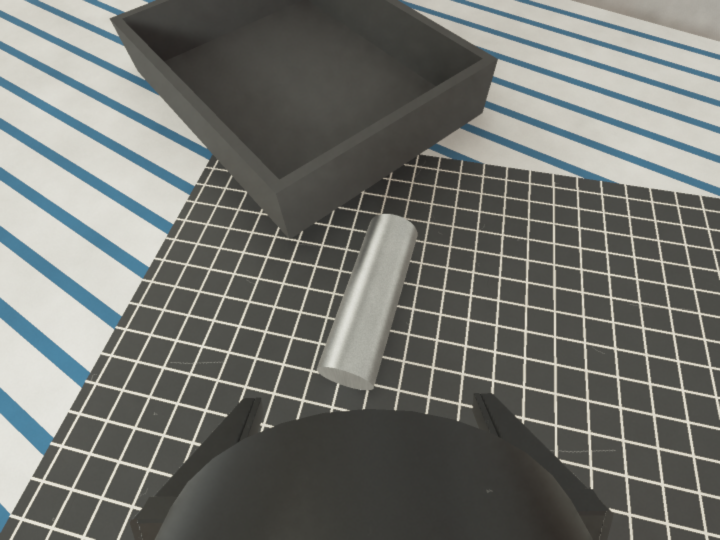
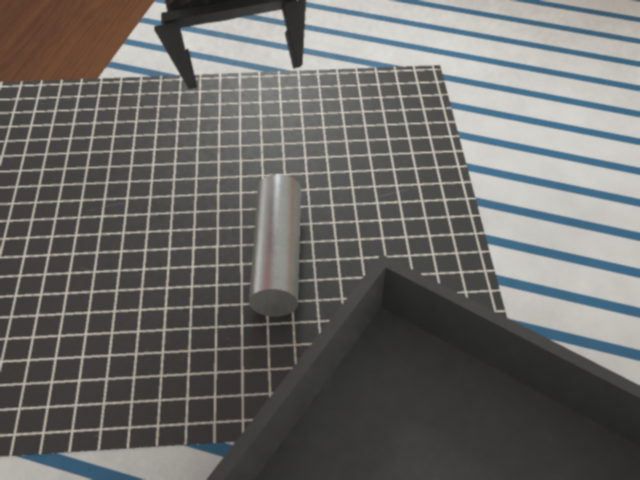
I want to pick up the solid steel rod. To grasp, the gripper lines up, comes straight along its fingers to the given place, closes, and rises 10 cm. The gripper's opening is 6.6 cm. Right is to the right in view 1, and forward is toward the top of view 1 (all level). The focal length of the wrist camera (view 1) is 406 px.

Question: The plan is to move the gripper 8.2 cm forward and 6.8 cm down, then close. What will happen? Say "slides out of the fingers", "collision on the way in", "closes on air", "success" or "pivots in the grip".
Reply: closes on air

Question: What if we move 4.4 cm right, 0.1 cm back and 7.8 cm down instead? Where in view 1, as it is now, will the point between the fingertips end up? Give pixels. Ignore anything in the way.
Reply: (461, 439)

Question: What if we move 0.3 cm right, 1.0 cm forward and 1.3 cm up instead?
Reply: (376, 360)
